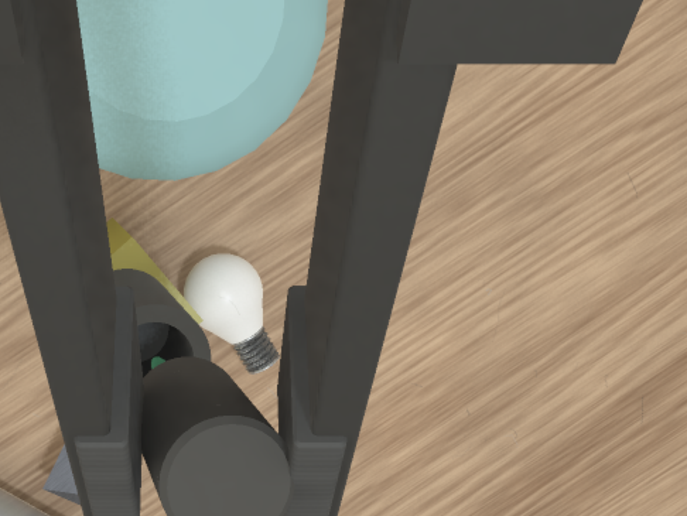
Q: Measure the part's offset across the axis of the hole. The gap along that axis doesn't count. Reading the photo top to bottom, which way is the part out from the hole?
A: Toward the top

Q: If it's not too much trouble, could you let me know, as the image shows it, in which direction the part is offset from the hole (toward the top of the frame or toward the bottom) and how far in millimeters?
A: Toward the top of the frame, 1.1 mm
